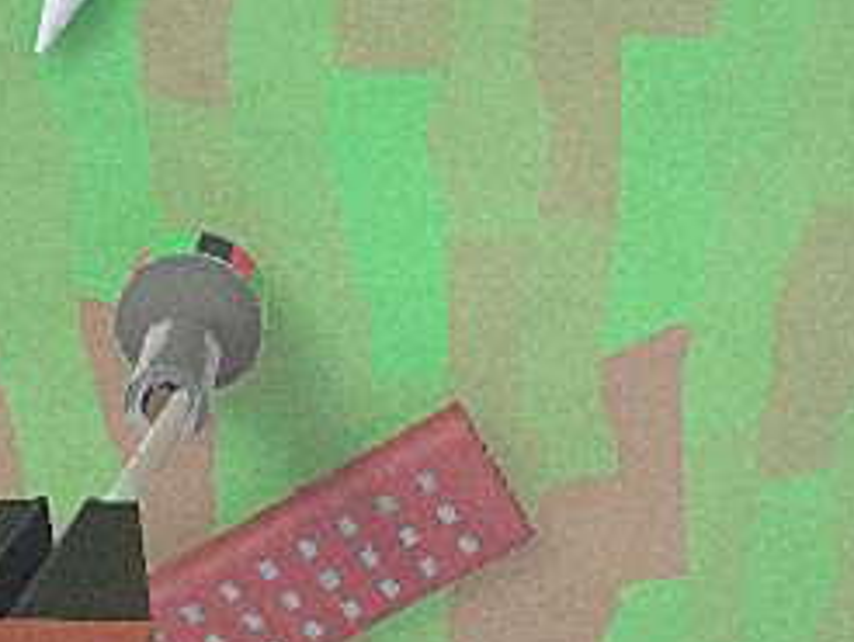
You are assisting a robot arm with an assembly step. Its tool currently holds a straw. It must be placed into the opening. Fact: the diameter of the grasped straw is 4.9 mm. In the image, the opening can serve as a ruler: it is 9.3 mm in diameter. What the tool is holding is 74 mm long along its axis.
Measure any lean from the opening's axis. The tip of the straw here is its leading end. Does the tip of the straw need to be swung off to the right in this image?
No.

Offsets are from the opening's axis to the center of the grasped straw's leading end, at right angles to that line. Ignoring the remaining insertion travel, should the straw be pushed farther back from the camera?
Yes.

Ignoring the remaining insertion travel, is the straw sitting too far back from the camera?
No.

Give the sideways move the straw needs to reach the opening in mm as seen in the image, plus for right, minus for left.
-2.9 mm

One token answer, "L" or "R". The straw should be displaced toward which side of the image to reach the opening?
L

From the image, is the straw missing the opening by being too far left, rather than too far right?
No
